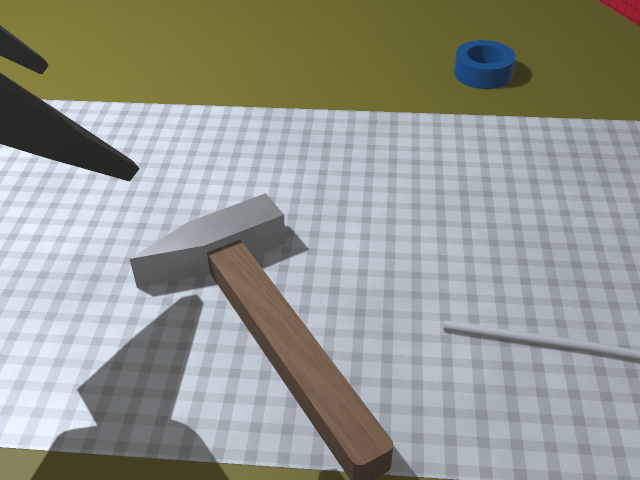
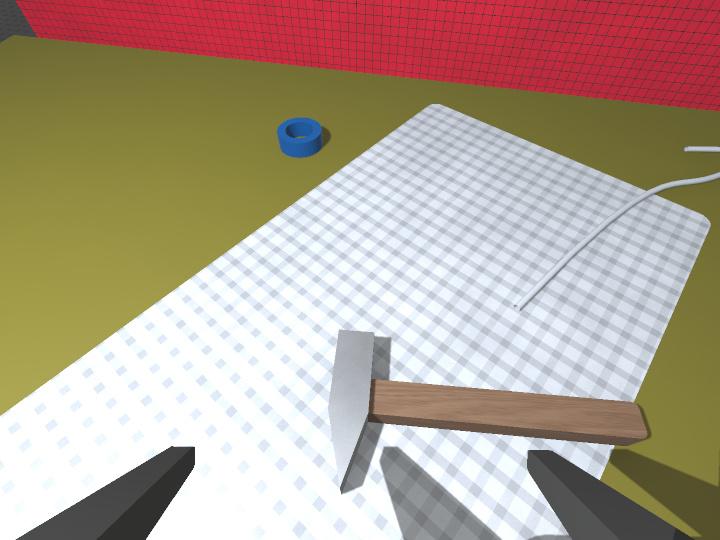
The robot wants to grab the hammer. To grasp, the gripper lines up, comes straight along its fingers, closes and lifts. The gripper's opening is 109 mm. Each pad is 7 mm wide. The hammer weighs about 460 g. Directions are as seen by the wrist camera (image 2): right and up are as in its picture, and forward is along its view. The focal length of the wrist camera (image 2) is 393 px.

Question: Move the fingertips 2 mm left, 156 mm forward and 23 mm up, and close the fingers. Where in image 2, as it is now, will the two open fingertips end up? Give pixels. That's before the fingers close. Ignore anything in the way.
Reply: (282, 321) and (433, 323)

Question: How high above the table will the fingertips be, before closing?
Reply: 29 mm

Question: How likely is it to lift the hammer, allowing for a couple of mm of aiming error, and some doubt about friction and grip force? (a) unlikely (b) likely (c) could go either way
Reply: a

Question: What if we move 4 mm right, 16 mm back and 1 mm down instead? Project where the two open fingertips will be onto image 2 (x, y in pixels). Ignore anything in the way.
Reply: (186, 485) and (566, 490)

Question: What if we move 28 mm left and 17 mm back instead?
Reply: (72, 483) and (454, 488)
